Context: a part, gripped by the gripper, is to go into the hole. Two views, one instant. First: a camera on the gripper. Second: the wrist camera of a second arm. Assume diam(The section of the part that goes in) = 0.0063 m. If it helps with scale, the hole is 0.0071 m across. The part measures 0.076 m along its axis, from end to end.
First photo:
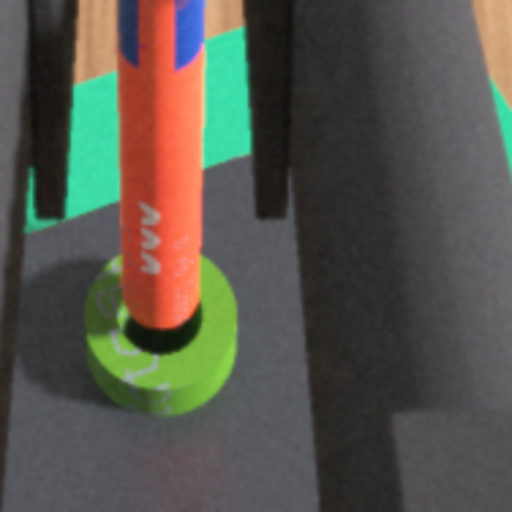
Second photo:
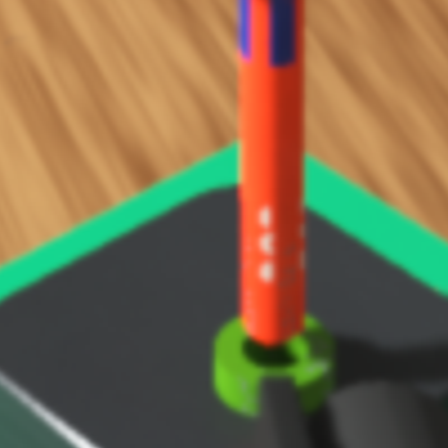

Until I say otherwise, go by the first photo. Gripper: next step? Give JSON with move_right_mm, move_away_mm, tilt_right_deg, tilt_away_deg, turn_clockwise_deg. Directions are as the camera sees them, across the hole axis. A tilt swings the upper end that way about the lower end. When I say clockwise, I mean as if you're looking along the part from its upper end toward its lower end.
{"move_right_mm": 0.0, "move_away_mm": -0.1, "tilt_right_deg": 0, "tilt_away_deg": 0, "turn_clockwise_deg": 0}
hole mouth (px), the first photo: [160, 314]
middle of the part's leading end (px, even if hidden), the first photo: [160, 295]
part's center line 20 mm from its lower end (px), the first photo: [160, 157]
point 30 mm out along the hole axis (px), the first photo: [160, 104]
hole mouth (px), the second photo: [274, 348]
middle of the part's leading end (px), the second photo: [274, 327]
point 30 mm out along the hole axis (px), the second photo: [273, 118]
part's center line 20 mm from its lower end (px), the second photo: [273, 175]
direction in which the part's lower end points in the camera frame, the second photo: [0.08, 0.80, 0.59]
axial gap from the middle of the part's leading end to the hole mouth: 2.9 mm
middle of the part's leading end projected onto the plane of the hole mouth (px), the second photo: [275, 348]
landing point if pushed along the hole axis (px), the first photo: [160, 313]
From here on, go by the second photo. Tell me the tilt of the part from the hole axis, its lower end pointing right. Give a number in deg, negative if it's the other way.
0.0
